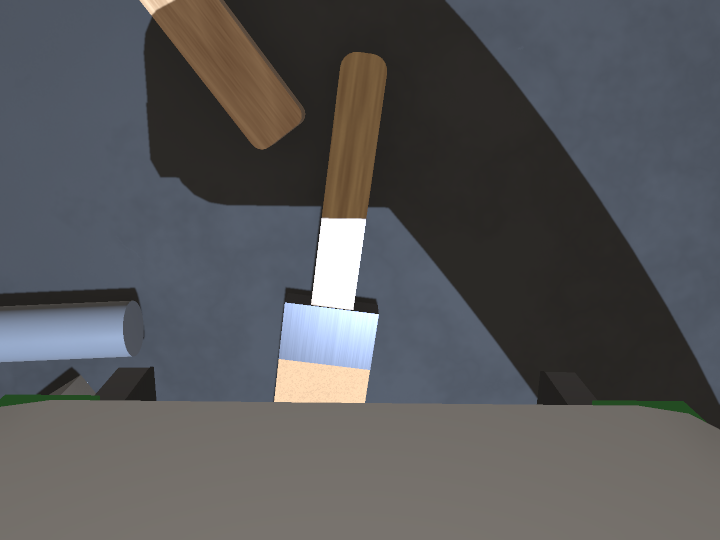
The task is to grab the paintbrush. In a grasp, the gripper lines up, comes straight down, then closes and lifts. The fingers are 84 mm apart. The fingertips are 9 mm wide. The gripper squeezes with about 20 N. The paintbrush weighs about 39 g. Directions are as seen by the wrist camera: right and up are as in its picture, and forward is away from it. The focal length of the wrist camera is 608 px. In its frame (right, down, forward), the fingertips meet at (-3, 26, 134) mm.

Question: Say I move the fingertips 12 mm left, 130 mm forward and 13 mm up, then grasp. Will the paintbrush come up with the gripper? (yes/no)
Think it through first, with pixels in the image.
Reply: Open fingertips: (229, 298) and (423, 301)
Their height above the table: 5 mm
Way in: clear.
The fingers overlap it by 8 mm from their tips.
Width at the pads: 40 mm
Once gripped, the pads press on it head-on.
Weight: about 39 g
Center of mass: (332, 300), 2 mm horizontally from the middle of where it's gripped
The pads can hold that.
Answer: yes
